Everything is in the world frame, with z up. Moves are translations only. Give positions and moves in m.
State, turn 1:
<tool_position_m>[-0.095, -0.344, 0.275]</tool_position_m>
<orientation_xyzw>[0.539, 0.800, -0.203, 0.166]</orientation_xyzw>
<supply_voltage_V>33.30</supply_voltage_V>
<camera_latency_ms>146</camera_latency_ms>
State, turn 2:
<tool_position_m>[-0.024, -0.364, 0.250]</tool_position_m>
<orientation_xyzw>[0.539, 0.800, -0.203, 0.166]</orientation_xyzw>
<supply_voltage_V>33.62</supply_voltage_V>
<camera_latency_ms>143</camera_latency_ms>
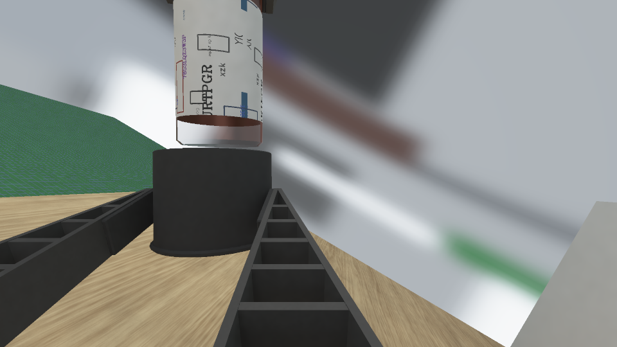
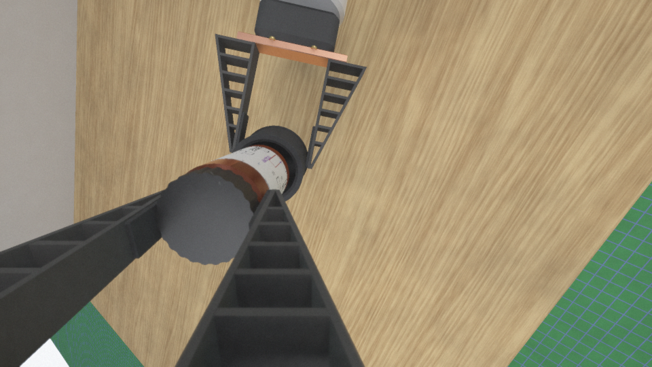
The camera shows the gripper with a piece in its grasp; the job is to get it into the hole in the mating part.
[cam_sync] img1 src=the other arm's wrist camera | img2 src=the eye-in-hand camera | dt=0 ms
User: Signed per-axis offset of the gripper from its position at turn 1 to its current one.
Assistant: [0.071, -0.020, -0.025]
